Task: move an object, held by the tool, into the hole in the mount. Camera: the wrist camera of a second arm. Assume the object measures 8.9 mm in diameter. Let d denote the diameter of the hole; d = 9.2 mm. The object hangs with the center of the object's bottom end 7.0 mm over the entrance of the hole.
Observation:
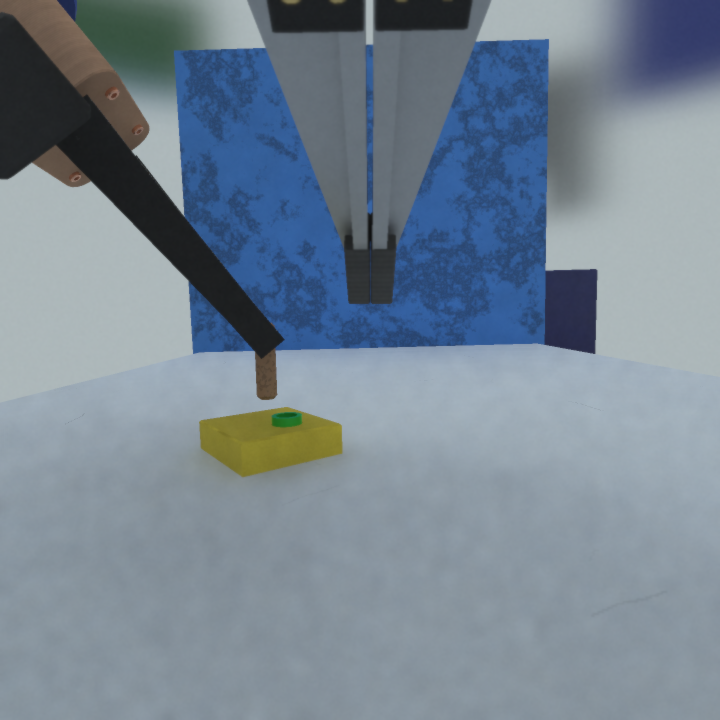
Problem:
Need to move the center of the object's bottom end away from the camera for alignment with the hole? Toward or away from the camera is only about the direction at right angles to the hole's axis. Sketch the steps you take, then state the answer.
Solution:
Bottom at [267, 398], hole at [286, 415]
Gap along the axis ≈ 7.0 mm
Pushed straight in, it lands at [267, 414]
Its miss has a component of 1.9 px away from the camera
Scale that way ≈ 0.48 px/mm
Offset = 1.9 / 0.48 = 4.0 mm
Answer: no
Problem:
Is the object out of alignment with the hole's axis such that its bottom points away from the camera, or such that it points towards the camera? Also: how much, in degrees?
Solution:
0°
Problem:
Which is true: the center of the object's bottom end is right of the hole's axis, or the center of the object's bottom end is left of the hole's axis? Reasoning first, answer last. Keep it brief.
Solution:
Bottom at [267, 398], hole at [286, 415]
Gap along the axis ≈ 7.0 mm
Pushed straight in, it lands at [267, 414]
Its miss has a component of 18.7 px left
Scale that way ≈ 2.32 px/mm
Offset = 18.7 / 2.32 = 8.1 mm
Answer: left
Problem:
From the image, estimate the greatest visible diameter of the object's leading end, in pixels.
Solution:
14 px
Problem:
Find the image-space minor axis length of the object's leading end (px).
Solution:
2 px
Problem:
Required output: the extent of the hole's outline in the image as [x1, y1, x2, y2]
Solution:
[276, 412, 297, 417]
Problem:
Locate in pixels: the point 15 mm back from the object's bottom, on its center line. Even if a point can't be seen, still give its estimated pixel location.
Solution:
[265, 364]
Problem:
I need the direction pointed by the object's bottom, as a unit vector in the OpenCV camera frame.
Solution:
[0.02, 1.00, 0.10]
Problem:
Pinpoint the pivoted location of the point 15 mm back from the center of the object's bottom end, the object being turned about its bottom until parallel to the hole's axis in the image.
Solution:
[265, 364]
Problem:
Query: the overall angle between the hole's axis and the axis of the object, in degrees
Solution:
0°
